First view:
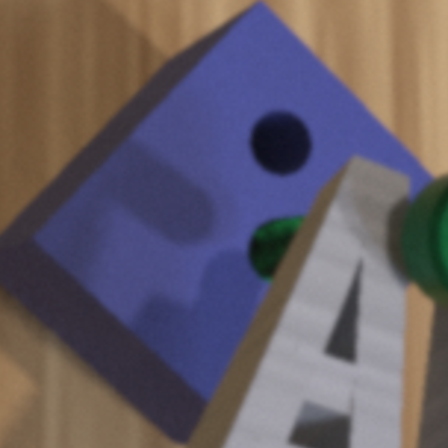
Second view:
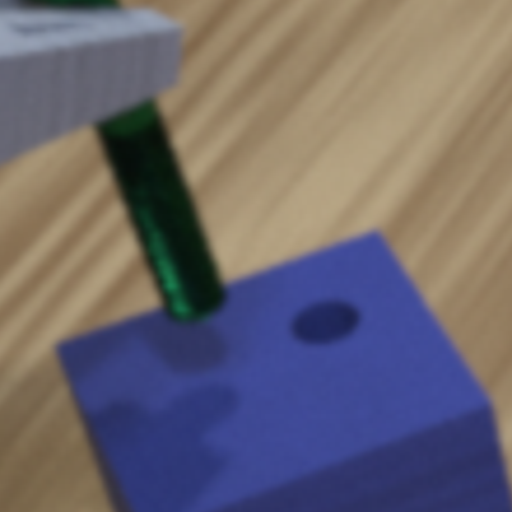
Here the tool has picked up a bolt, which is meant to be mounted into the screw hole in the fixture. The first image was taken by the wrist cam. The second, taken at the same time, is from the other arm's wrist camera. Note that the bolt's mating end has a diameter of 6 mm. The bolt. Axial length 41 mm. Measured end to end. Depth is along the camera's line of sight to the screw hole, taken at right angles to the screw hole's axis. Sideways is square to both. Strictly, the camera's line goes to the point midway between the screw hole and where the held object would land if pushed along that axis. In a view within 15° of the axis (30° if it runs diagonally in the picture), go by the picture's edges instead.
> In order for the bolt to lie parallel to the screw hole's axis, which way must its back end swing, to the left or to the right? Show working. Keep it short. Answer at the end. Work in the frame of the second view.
Tip at (196, 303)
30 mm back along its center line: (95, 35)
If it were straight, that would be at (111, 25)
The difference has a component of 18.4 px to the left
At about 12.5 px/mm, that's 18.4 / 12.5 = 1.5 mm
Its back end leans asin(1.5 / 30) = 3° that way, so its tip points to the right
Final answer: Right
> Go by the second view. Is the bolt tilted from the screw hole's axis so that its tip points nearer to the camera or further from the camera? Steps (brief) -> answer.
If it were straight, the bolt would be seen about 53° from end-on
It's seen about 52° from end-on
Its back end leans 53 - 52 = 1° nearer to the camera, so its tip points further from the camera
Final answer: Further
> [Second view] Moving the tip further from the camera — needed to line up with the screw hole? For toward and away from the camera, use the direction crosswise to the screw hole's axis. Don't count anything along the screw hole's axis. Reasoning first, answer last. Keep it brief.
The second view: tip at (196, 303), screw hole at (325, 322)
The first view: tip at (277, 250), screw hole at (281, 143)
Let g be the gap along the axis, d the offset away from the second view's camera, and s the offset to the right in the second view
s ≈ -10.7 mm
In the second view it looks 4.5 mm out along the axis: 0.79 g + 0.61 d + 0.02 s = 4.5
In the first view it looks 8.9 mm across the axis (down is positive): -0.96 d - 0.29 s = 8.9
Solving: g = 10.6 mm, d = -6.0 mm
Final answer: Yes
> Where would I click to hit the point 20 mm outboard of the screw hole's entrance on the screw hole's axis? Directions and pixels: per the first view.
(364, 111)
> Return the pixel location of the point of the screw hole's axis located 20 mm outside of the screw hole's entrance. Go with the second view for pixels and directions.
(280, 154)
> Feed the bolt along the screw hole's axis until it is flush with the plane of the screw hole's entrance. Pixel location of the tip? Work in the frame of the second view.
(223, 390)
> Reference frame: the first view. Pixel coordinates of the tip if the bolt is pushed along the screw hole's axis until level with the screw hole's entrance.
(237, 258)
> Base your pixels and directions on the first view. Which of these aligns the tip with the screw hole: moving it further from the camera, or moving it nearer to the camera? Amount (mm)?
Further, 7.7 mm
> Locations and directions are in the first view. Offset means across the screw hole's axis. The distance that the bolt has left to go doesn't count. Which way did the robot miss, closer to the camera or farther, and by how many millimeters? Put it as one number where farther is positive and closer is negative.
-7.7 mm
